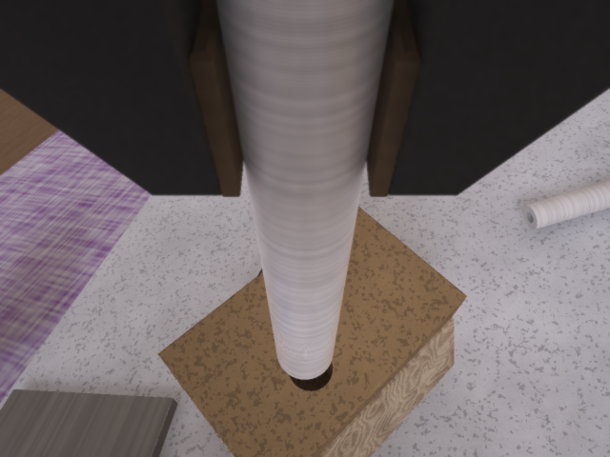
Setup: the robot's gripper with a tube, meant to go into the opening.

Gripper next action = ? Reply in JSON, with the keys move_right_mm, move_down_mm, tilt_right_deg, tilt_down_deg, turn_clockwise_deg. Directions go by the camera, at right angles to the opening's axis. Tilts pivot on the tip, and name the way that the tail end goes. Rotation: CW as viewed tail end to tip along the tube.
{"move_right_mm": 1.7, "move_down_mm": -5.9, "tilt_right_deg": 0, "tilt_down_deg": 0, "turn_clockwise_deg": 0}
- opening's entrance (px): (310, 368)
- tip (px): (304, 350)
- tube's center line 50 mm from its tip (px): (304, 228)
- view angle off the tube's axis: 18 deg
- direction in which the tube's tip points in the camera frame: [0.00, 0.54, 0.84]
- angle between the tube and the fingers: 0 deg
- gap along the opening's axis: 35 mm
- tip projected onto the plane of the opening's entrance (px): (304, 389)
